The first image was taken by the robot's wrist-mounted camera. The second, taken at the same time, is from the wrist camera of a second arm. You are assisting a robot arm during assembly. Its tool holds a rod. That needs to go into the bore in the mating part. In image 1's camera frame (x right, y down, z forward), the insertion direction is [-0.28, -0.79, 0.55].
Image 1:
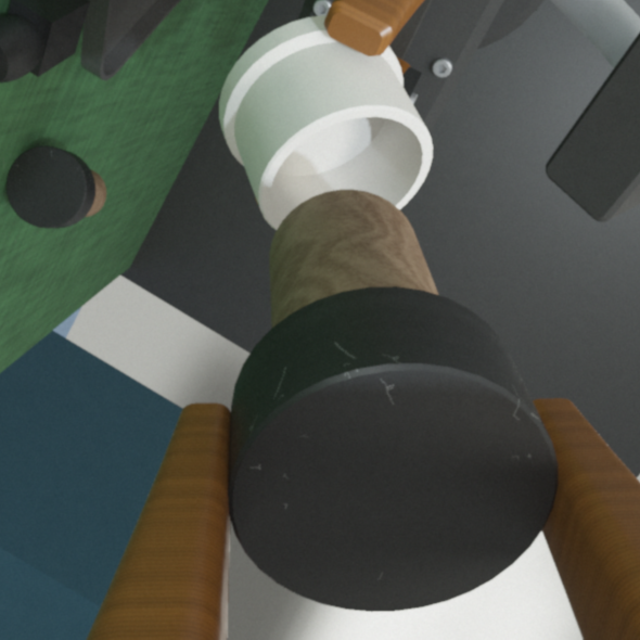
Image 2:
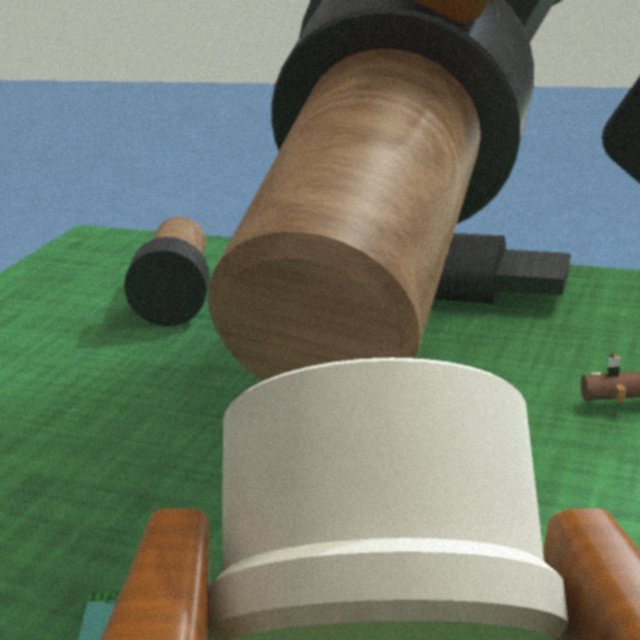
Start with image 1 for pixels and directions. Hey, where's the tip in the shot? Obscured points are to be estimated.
(342, 253)
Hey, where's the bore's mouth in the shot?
(347, 180)
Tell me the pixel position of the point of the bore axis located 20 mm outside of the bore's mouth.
(387, 267)
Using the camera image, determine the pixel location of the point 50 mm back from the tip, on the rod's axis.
(380, 441)
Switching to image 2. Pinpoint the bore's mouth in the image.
(371, 417)
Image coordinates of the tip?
(305, 333)
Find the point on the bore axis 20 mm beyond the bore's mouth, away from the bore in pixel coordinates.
(363, 253)
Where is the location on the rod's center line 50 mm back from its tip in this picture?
(399, 111)
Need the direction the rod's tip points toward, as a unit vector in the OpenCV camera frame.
[-0.32, 0.69, -0.65]
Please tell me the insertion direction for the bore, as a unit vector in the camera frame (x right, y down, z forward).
[0.00, 0.93, -0.38]
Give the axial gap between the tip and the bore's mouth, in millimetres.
11 mm
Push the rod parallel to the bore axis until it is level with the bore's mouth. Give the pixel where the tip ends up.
(308, 425)
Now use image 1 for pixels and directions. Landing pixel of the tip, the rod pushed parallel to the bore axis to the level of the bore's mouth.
(322, 207)
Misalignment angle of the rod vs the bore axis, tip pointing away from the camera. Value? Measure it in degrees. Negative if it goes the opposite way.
+27.6
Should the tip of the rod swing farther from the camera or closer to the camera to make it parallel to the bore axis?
Closer
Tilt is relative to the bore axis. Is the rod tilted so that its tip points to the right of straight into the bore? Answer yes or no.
yes
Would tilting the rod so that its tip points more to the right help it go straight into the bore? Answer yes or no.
no
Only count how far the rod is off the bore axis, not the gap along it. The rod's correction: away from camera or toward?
Toward the camera.
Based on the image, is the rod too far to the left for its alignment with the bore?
Yes
